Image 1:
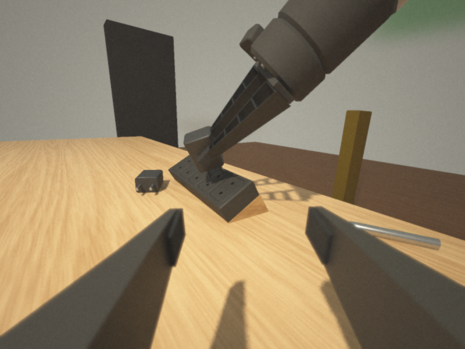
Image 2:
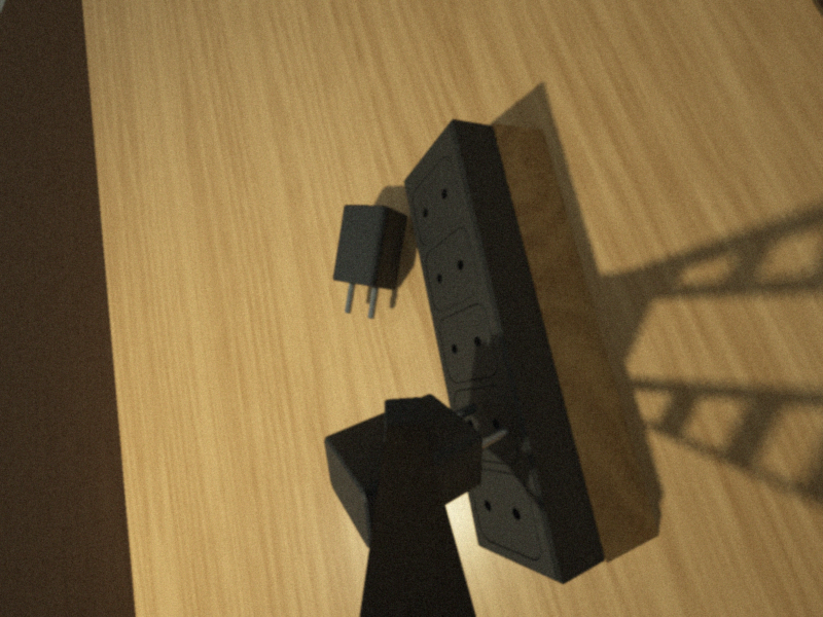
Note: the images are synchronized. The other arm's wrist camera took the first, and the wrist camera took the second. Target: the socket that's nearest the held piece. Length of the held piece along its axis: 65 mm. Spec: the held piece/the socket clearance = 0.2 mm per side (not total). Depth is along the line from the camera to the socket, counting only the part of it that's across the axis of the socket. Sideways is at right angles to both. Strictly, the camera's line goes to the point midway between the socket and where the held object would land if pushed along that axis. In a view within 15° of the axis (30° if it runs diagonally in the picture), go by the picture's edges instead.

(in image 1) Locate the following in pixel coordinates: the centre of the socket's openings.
[213, 180]
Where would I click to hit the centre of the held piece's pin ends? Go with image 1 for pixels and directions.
[216, 174]
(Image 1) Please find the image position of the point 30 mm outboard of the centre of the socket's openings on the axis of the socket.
[202, 162]
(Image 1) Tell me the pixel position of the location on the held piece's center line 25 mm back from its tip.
[209, 160]
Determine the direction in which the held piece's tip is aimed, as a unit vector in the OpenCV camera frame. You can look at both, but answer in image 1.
[0.30, 0.72, 0.63]
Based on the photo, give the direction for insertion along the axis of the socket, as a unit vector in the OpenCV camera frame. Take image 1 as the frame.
[0.40, 0.77, 0.50]
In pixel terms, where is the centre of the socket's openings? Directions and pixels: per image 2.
[482, 424]
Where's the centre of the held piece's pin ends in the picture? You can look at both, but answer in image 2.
[490, 418]
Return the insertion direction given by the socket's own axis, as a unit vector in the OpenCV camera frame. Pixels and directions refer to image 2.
[0.88, -0.08, 0.46]
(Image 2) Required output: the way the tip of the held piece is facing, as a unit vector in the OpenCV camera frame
[0.84, -0.24, 0.49]
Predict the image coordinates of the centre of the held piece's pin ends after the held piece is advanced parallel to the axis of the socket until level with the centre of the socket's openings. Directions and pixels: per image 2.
[494, 417]
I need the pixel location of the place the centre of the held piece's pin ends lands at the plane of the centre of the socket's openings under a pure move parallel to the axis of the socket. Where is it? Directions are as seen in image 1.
[217, 175]
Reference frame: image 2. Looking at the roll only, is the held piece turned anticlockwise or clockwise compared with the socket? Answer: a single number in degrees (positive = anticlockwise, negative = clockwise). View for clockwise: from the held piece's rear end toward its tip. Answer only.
-33
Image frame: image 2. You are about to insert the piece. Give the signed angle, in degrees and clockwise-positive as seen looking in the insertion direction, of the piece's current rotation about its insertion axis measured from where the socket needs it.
+33°
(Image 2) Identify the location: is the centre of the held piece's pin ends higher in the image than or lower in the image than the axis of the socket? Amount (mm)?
1.6 mm higher
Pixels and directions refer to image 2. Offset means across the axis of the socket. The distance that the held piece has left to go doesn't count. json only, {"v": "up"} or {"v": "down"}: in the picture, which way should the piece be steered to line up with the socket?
{"v": "down"}
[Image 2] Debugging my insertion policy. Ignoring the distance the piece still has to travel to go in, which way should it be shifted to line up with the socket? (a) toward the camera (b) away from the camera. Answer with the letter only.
b
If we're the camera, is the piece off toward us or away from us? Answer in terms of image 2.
toward us
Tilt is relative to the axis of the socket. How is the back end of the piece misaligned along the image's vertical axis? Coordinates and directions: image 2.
Tilted down
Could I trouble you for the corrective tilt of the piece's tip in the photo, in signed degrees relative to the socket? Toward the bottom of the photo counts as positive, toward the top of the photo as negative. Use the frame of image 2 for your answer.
+9°
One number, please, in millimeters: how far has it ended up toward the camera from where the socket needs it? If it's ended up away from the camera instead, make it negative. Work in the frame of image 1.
-5.4 mm
